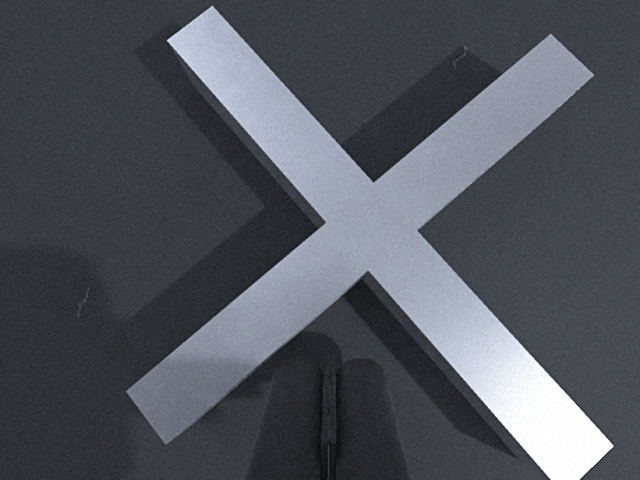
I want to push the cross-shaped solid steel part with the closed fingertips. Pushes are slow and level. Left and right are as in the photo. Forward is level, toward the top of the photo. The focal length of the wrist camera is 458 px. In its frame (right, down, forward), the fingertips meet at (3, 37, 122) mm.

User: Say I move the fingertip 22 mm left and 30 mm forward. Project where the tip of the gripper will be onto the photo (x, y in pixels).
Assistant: (251, 266)

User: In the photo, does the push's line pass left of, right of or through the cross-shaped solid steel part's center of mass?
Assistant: Left of it

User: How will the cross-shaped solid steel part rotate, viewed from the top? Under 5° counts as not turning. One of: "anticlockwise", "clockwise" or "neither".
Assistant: clockwise
